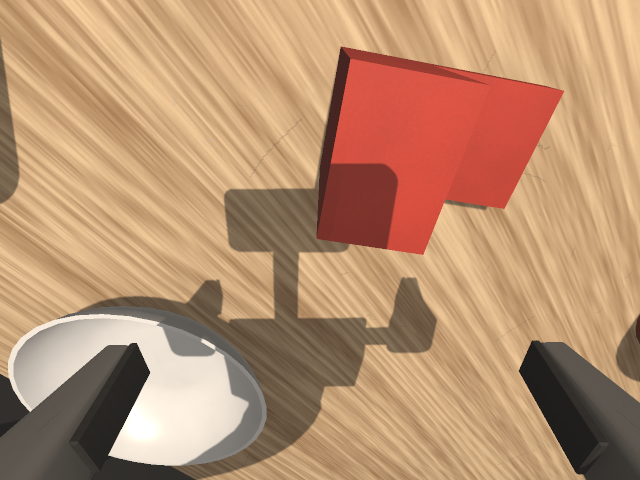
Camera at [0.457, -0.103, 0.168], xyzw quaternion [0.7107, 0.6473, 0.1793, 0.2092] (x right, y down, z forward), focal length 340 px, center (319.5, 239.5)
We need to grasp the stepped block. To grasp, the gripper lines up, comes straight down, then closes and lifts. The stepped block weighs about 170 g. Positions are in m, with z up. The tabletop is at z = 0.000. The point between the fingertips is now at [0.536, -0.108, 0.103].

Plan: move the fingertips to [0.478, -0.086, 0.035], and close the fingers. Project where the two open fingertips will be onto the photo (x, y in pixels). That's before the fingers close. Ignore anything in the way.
[228, 95] and [530, 87]

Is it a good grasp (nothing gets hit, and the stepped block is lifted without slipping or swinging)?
Yes

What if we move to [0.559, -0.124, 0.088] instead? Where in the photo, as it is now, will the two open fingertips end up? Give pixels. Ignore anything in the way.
[146, 365] and [445, 364]

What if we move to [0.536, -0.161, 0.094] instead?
[3, 341] and [337, 339]
